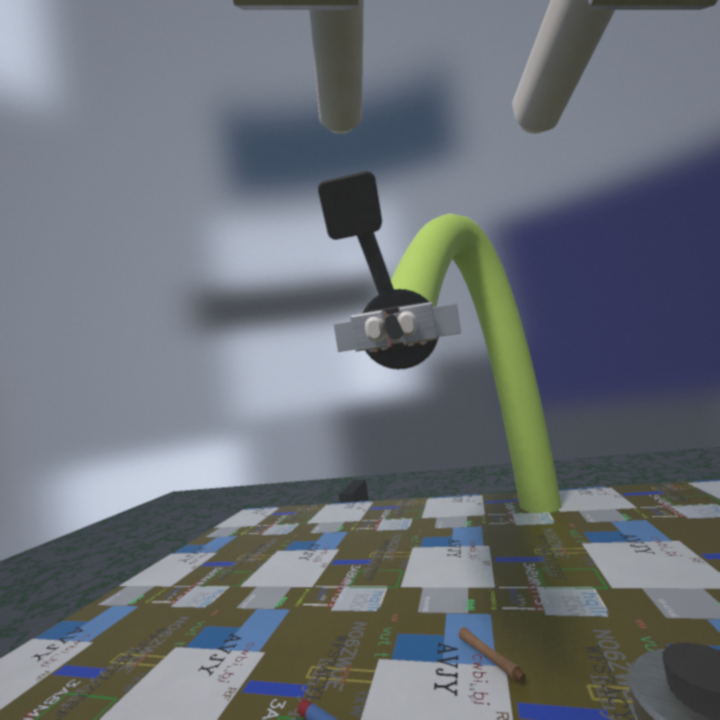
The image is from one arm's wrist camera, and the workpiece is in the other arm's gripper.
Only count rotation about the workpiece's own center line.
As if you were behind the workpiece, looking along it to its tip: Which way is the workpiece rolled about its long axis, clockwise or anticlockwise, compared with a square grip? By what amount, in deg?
clockwise, 16 degrees
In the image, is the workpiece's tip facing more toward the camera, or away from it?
toward
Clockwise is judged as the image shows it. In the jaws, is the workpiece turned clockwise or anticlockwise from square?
anticlockwise
